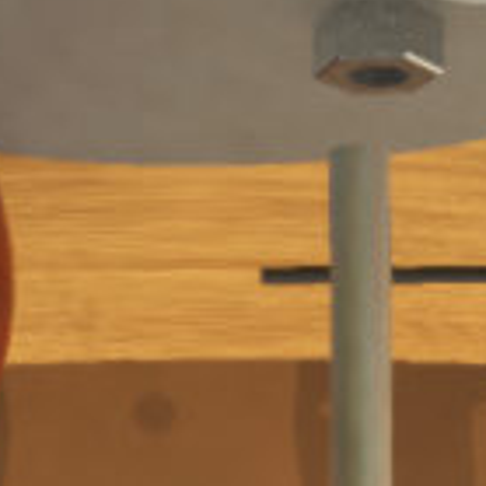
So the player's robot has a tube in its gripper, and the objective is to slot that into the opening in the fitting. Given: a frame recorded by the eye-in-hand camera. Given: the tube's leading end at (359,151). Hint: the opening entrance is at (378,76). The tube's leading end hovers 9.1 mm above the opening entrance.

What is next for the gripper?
Shift the tube 0.0022 m right. Then guide it straight in.

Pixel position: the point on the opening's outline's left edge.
(346,77)

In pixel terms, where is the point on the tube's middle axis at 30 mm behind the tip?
(361,414)

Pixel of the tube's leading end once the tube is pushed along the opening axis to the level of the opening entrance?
(358,77)

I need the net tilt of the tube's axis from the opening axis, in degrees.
1°
